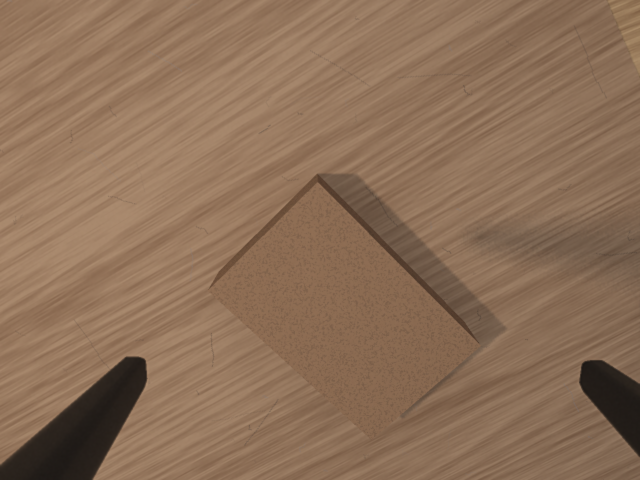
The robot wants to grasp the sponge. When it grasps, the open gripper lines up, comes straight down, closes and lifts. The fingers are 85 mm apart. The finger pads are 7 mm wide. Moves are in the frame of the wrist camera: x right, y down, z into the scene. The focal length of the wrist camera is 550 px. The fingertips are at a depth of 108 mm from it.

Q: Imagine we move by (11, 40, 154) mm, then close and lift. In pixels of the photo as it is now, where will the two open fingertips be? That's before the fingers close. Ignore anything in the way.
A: (272, 376) and (450, 378)

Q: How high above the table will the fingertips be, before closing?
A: 8 mm

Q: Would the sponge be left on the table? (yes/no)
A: yes

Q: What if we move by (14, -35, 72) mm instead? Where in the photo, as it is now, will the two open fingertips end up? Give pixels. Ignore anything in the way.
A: (258, 209) and (517, 212)

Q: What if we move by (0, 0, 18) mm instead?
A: (171, 352) and (544, 355)

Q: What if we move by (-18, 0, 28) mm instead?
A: (107, 344) and (452, 347)

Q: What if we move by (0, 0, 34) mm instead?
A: (188, 337) and (518, 340)

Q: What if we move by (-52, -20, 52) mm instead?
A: (21, 260) and (315, 262)

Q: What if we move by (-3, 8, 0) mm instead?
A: (132, 411) and (566, 414)
